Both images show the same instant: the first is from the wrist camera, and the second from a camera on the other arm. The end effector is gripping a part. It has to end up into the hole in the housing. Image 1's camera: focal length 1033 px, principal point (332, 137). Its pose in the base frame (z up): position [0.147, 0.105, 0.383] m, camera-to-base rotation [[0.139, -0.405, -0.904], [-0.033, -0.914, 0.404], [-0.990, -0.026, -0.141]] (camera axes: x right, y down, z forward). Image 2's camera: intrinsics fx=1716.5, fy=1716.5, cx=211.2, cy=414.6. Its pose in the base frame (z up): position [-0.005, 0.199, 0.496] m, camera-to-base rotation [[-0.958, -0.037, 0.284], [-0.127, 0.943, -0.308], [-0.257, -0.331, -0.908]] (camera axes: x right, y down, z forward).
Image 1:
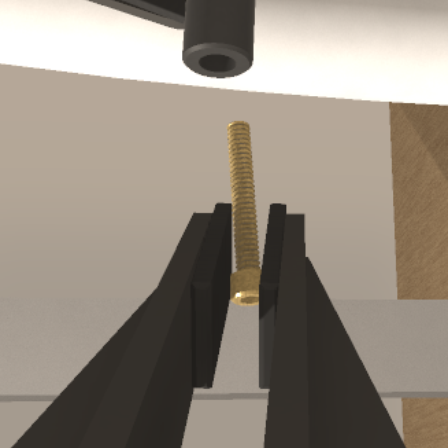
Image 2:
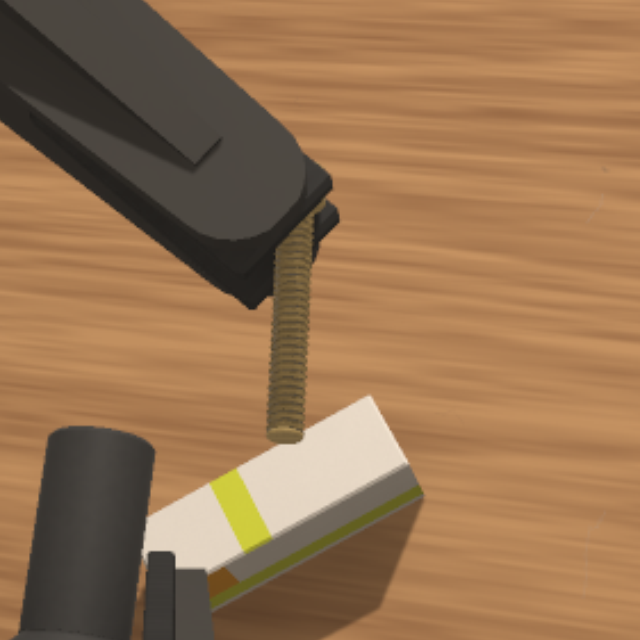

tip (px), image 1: (238, 125)
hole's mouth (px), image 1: (217, 63)
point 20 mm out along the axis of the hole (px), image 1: (208, 227)
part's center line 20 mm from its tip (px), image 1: (248, 273)
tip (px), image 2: (284, 438)
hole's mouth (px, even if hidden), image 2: (102, 440)
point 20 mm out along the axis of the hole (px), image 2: (136, 196)
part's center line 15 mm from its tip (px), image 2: (293, 261)
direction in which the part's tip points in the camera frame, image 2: [-0.06, 0.92, -0.38]
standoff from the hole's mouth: 1.7 mm
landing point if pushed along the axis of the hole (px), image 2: (282, 459)
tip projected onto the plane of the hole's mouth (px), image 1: (238, 113)
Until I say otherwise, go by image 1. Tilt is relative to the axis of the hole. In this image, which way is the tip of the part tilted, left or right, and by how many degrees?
Left, 6 degrees
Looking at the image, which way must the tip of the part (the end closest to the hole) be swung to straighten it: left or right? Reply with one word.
right
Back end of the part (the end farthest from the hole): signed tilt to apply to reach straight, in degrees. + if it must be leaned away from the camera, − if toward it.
5°
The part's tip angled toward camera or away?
away
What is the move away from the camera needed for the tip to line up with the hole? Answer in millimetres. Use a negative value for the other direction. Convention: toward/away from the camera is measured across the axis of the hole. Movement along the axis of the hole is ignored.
-13.4
